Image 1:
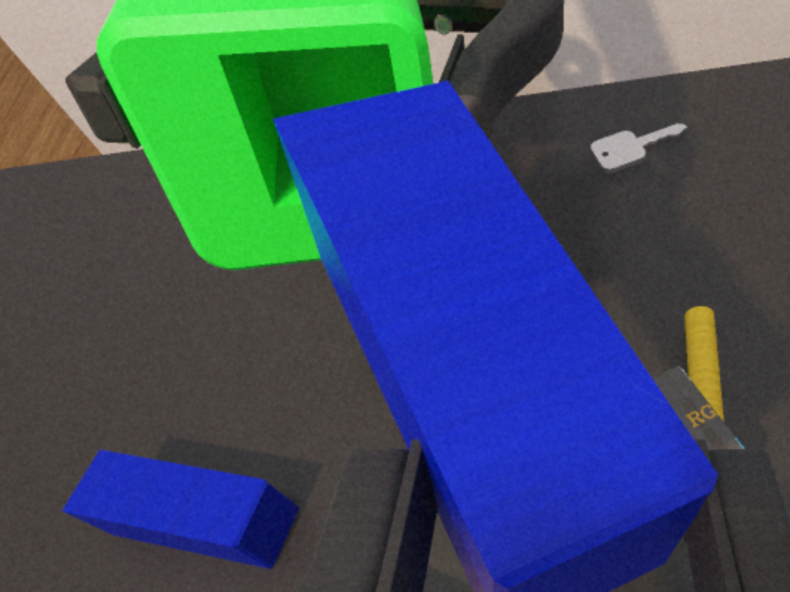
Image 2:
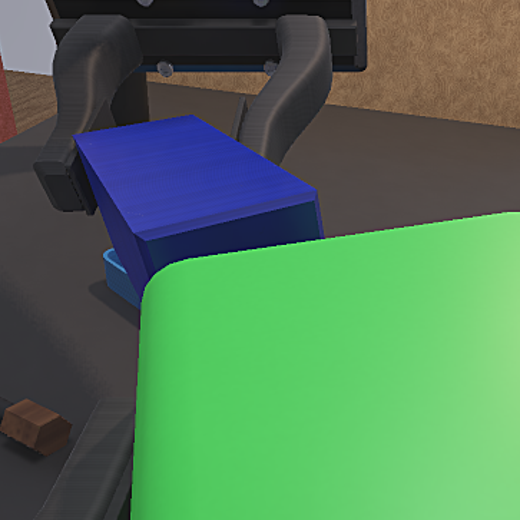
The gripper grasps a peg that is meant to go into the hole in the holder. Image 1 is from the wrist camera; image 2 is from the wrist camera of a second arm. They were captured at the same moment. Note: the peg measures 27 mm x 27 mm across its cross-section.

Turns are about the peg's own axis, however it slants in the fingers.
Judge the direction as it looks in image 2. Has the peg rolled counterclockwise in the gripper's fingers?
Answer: Yes
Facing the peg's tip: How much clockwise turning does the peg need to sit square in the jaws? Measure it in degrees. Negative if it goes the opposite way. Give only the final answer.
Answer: 5
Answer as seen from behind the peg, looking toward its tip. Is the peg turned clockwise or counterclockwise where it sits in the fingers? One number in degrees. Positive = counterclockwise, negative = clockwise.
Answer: -5
